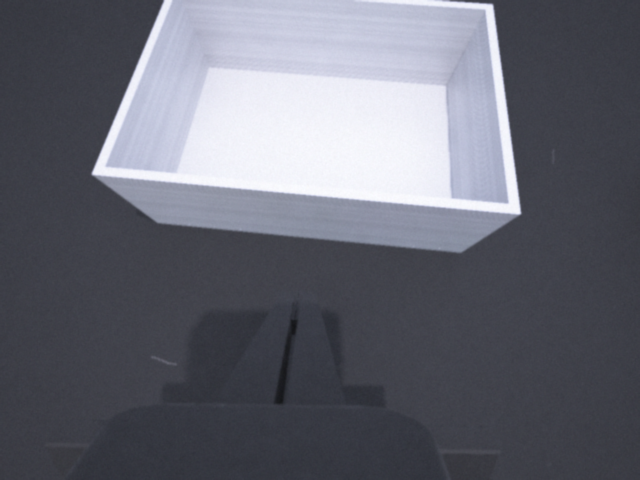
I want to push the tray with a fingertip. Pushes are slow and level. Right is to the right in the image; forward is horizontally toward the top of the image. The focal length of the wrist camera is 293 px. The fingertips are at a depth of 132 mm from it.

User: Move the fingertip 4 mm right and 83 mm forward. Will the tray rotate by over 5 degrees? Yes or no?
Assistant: No

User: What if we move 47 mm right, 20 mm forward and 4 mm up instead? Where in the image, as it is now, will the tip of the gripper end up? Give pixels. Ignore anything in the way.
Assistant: (400, 252)

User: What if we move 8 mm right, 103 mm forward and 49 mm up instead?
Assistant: (316, 27)
